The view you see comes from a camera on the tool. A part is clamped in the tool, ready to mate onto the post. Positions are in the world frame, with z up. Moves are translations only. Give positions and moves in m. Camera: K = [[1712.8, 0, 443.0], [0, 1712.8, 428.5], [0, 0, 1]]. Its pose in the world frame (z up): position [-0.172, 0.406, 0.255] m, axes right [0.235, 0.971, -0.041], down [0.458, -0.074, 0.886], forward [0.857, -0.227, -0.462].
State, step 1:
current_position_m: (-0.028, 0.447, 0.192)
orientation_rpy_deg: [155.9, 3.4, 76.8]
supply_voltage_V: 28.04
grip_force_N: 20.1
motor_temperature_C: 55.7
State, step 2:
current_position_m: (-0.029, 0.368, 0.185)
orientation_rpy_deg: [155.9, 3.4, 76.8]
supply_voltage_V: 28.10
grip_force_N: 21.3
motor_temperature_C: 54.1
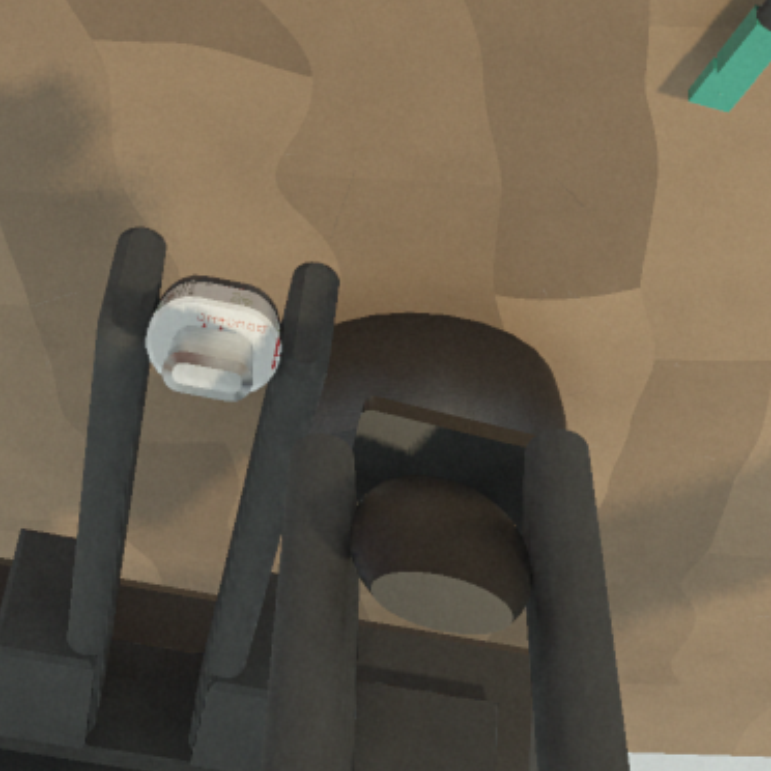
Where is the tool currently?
(-0.029, 0.368, 0.185)
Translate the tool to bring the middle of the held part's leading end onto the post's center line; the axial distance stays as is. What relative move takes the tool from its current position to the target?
(-0.014, -0.022, -0.006)
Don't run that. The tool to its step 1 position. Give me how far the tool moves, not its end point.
(0.001, 0.079, 0.007)
